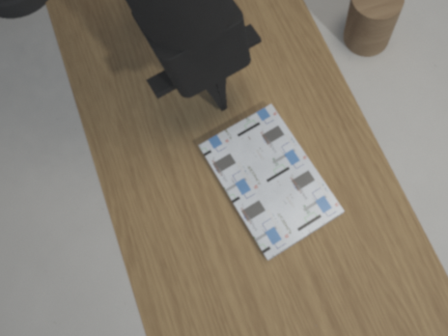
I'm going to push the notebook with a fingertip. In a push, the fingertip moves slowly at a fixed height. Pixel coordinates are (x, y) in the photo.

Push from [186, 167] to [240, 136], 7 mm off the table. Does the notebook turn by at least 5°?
Yes.

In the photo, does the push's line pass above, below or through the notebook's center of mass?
Above it

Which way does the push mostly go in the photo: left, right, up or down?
right
